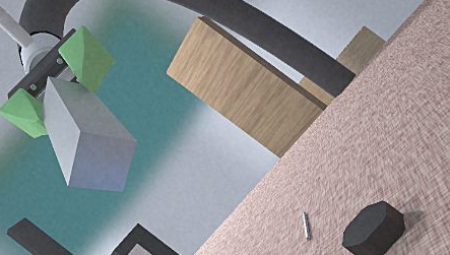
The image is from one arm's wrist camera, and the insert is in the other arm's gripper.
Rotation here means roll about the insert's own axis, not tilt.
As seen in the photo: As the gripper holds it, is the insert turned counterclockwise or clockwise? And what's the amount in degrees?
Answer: counterclockwise, 31°
